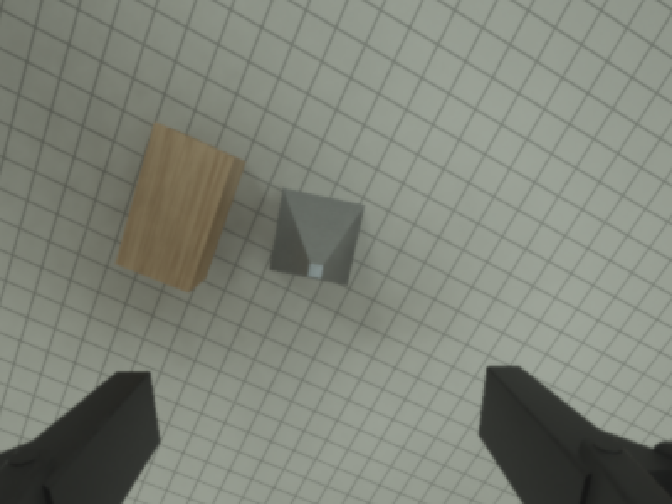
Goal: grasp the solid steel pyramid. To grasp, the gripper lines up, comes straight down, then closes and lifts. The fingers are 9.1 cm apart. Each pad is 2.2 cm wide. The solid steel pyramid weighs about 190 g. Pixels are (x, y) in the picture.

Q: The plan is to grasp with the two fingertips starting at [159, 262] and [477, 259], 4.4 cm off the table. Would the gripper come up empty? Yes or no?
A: No
